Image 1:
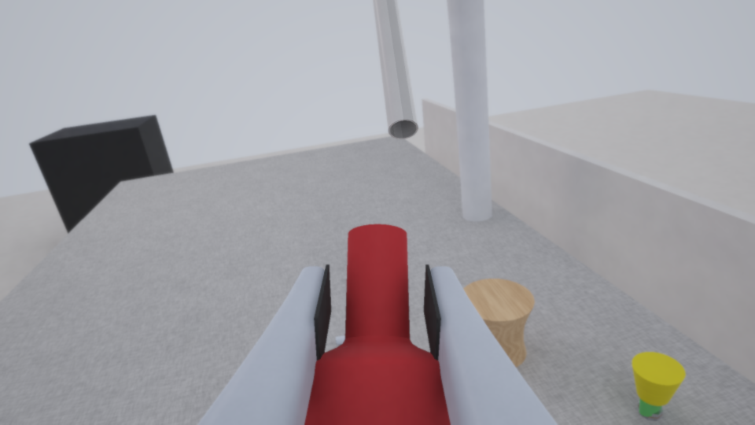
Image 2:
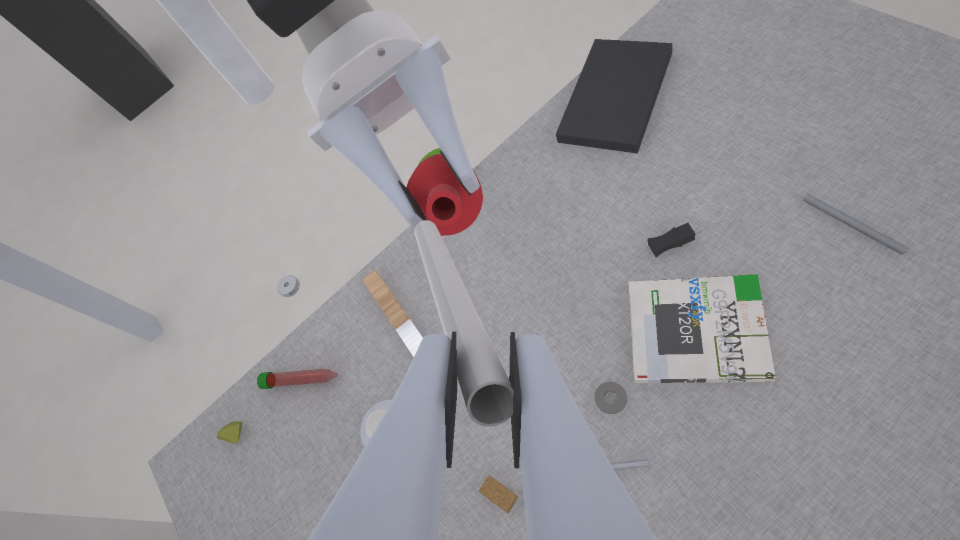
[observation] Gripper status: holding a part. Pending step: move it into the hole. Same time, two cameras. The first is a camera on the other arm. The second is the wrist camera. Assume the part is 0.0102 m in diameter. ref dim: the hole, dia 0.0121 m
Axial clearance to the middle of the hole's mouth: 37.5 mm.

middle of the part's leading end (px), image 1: x=403, y=129
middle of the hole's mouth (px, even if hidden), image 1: x=377, y=234
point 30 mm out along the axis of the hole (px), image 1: x=377, y=150
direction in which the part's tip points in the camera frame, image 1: [0.08, 0.87, -0.49]
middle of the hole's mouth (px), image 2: x=443, y=208
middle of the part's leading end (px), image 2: x=426, y=231
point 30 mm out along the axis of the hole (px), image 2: x=443, y=219
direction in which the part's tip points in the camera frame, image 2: [-0.18, -0.30, 0.94]
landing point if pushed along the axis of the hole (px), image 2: x=428, y=216
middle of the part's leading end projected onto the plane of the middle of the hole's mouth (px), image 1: x=406, y=233

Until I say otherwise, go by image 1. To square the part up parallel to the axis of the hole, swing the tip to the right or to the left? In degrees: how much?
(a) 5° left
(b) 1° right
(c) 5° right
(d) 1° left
a

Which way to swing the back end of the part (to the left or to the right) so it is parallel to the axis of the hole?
right

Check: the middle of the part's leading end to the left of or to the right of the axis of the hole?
right

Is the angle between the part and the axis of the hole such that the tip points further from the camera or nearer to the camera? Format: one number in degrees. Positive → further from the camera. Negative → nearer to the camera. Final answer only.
-6

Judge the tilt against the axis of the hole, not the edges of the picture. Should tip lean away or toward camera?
away

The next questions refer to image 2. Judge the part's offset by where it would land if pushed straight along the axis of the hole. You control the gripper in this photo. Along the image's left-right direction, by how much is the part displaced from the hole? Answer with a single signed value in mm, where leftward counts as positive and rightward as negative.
+8 mm

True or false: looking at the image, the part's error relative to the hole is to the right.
False
